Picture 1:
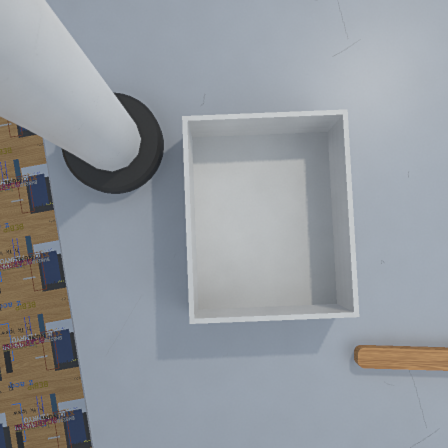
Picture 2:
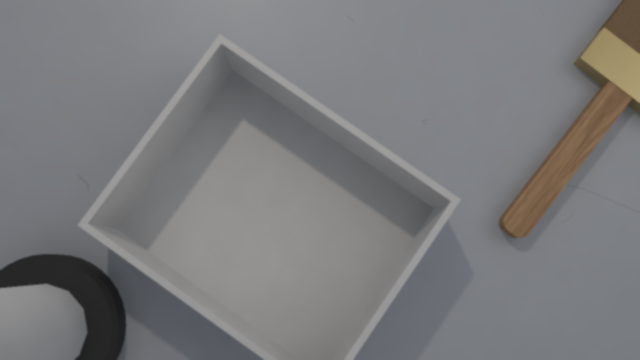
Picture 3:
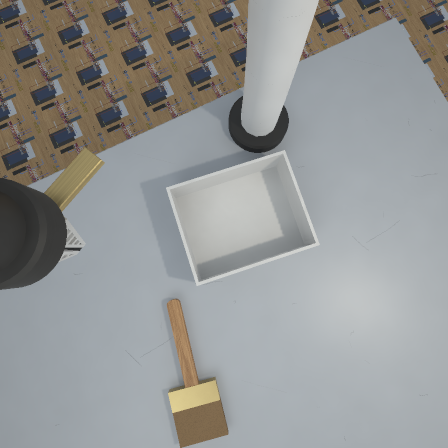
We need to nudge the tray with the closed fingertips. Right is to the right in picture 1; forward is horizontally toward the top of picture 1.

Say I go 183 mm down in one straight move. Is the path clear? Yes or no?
Yes
